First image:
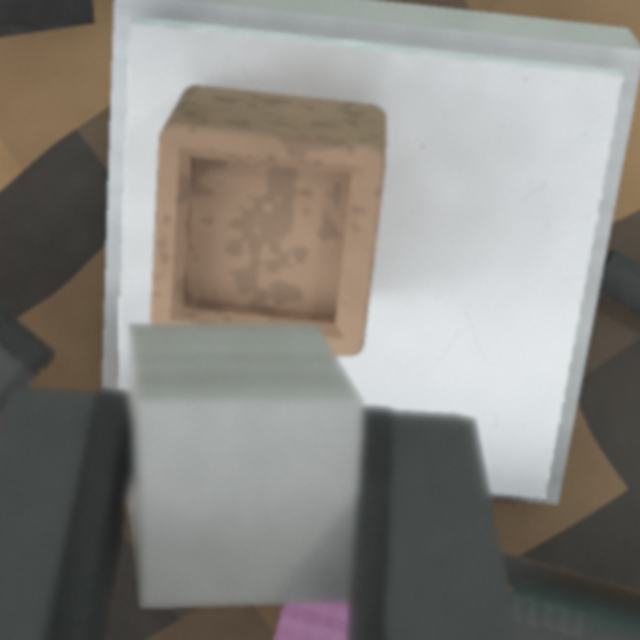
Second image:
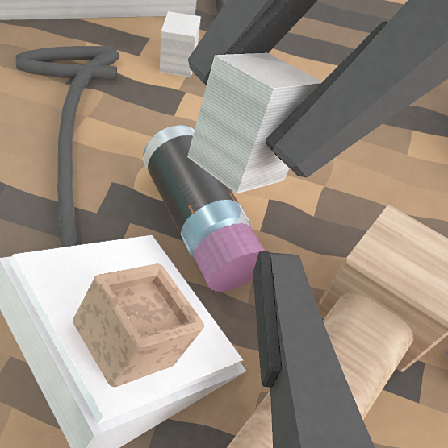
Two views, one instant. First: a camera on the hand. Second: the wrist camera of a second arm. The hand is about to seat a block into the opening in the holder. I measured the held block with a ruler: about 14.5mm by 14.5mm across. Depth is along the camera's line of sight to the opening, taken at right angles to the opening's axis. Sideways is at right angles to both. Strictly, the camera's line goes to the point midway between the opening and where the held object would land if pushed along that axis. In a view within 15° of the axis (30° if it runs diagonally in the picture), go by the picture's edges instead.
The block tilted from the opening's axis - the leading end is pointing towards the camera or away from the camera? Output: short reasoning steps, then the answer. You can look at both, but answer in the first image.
Leading end at (221, 413)
20 mm back along its center line: (249, 502)
If it were straight, that would be at (191, 535)
The difference has a component of 42.4 px towards the camera
At about 13.06 px/mm, that's 42.4 / 13.06 = 3.2 mm
Its back end leans asin(3.2 / 20) = 9° that way, so its leading end points away from the camera
Final answer: away
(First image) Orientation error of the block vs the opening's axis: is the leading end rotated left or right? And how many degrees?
left, 9°
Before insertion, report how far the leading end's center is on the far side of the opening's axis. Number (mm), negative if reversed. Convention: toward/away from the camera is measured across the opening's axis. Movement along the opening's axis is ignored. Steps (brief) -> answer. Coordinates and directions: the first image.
The first image: leading end at (221, 413), opening at (264, 245)
The second image: leading end at (235, 168), opening at (151, 301)
Let g be the gap along the axis, d the offset away from the first image's camera, and s the offset to the right in the first image
s ≈ -0.1 mm
In the first image it looks 13.5 mm out along the axis: 0.32 g + 0.95 d = 13.5
In the second image it looks 32.1 mm out along the axis: 0.74 g + 0.51 d + 0.44 s = 32.1
Solving: g = 43.8 mm, d = -0.5 mm
Final answer: -0.5
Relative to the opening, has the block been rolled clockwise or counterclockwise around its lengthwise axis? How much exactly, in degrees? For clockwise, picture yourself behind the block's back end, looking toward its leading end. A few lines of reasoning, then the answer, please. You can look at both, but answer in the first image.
Across its leading end, its midline runs from (129, 413) to (312, 412)
Matched to the opening, that would run from (129, 409) to (312, 416)
So it's rolled about 3° counterclockwise
Final answer: counterclockwise, 3°
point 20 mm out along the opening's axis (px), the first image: (247, 312)
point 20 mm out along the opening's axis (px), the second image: (185, 248)
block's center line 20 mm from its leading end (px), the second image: (268, 71)
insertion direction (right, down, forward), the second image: [-0.41, 0.65, 0.63]
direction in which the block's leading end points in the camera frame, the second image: [-0.20, 0.75, 0.63]
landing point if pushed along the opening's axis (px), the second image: (150, 301)
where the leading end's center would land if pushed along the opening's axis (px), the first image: (264, 241)
